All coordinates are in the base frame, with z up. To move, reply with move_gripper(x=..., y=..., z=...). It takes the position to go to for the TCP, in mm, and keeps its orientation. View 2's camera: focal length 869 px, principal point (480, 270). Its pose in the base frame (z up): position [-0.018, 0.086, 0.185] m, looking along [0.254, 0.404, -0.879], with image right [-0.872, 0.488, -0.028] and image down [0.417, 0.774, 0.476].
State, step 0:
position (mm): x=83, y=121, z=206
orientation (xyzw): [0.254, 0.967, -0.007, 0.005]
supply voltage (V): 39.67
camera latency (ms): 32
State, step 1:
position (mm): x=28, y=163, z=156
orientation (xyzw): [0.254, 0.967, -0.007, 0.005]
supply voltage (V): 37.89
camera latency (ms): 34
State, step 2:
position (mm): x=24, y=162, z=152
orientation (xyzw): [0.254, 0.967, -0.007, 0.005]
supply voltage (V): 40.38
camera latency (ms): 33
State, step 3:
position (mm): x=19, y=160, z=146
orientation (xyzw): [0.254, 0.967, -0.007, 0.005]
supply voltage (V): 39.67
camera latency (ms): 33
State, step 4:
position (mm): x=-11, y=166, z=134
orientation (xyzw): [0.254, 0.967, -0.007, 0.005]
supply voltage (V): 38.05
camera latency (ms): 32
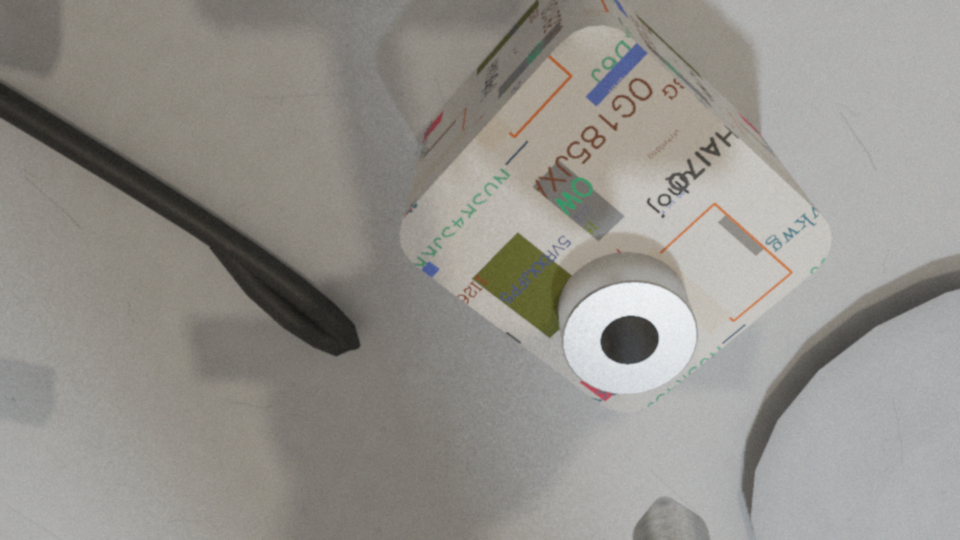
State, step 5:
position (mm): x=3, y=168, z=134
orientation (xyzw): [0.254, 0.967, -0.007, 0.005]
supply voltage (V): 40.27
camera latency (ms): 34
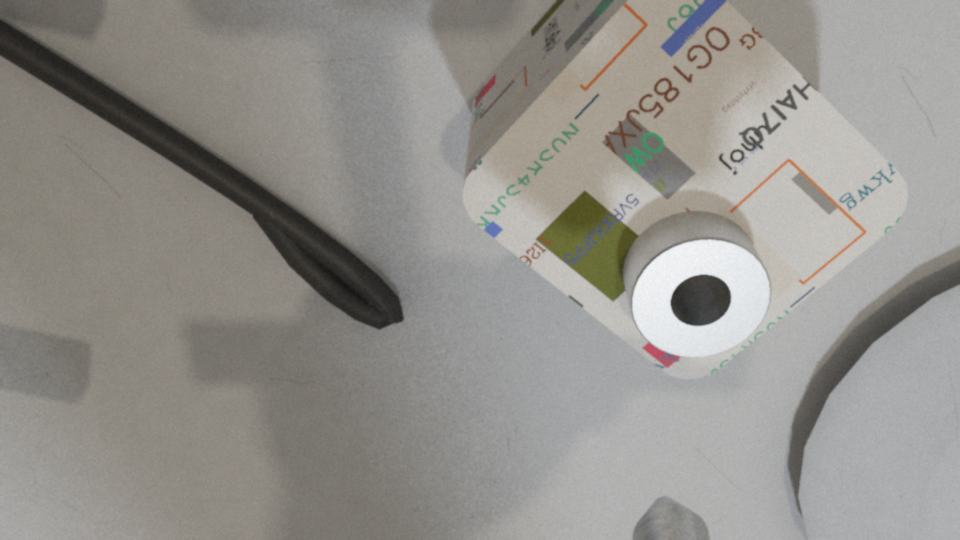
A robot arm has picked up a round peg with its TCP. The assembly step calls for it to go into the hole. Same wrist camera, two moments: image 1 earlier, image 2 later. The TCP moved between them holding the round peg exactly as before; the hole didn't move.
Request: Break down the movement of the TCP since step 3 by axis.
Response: x=-16, y=8, z=-12
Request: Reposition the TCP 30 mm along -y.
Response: move_gripper(x=3, y=138, z=134)
